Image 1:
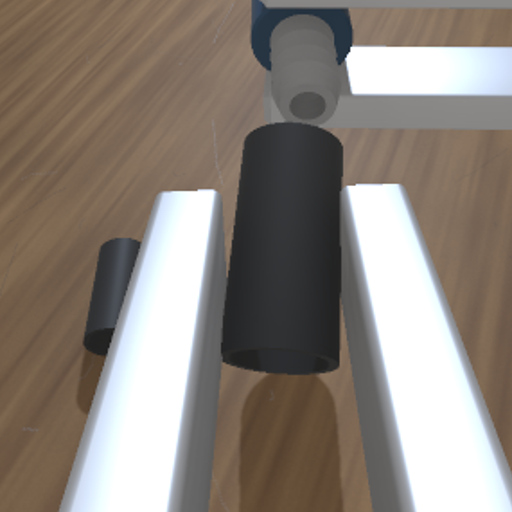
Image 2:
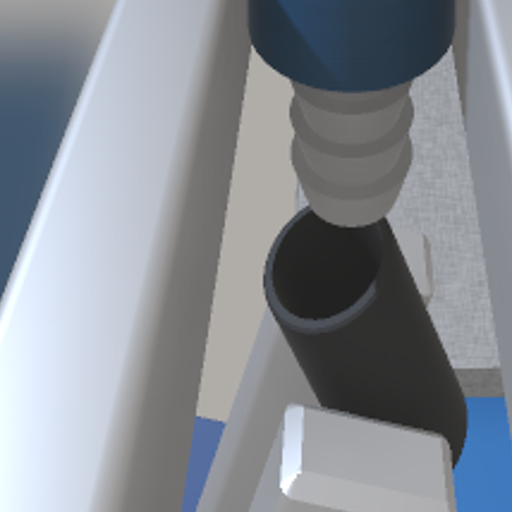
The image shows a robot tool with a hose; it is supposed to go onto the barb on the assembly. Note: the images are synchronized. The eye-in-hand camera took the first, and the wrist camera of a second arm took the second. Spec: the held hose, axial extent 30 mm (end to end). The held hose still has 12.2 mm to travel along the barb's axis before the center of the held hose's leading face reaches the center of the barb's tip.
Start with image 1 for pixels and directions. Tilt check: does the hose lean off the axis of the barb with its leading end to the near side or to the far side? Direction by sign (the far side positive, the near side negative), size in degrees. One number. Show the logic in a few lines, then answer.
Leading end at (293, 146)
20 mm back along its center line: (284, 282)
If it were straight, that would be at (299, 258)
The difference has a component of 30.1 px to the far side
At about 4.89 px/mm, that's 30.1 / 4.89 = 6.2 mm
Its tail end leans asin(6.2 / 20) = 18° that way, so its leading end points to the near side
Answer: -18

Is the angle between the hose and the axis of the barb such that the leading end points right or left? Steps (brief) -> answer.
Leading end at (293, 146)
20 mm back along its center line: (284, 282)
If it were straight, that would be at (299, 258)
The difference has a component of 17.8 px left
At about 7.78 px/mm, that's 17.8 / 7.78 = 2.3 mm
Its tail end leans asin(2.3 / 20) = 7° that way, so its leading end points right
Answer: Right

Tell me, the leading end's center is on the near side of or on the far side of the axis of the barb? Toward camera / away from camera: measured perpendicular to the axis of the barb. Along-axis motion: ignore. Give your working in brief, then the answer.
Image 1: leading end at (293, 146), barb at (307, 106)
Image 2: leading end at (327, 257), barb at (351, 186)
Let g be the gap along the axis, d the offset away from image 1's camera, and s the offset to the right in image 1
s ≈ -2.7 mm
In image 1 it looks 5.8 mm out along the axis: 0.65 g + 0.76 d + 0.01 s = 5.8
In image 2 it looks -2.6 mm across the axis (right is positive): 1.0 d - 0.05 s = -2.6
Solving: g = 12.2 mm, d = -2.7 mm
Answer: Near side

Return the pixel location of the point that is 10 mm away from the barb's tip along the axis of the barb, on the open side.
(311, 148)

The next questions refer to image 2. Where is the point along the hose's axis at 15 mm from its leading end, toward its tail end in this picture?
(369, 345)

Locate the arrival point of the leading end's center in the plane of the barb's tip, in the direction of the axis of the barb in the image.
(326, 163)

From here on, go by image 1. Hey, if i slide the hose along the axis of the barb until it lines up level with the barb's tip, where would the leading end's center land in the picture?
(290, 94)

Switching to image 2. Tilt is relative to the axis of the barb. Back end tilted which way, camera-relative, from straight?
Away from the camera.

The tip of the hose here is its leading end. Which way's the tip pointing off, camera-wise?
Toward the camera.
